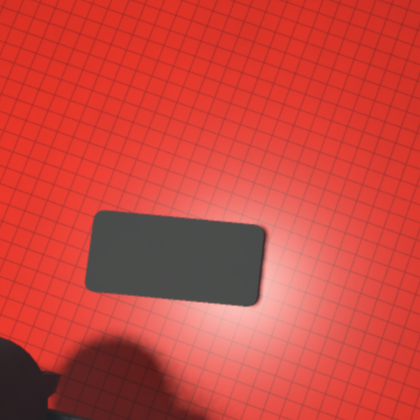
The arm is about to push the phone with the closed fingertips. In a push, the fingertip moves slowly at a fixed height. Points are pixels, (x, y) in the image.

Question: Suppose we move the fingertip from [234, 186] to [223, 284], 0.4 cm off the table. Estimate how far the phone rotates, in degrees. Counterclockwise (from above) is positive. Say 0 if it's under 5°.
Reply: -35
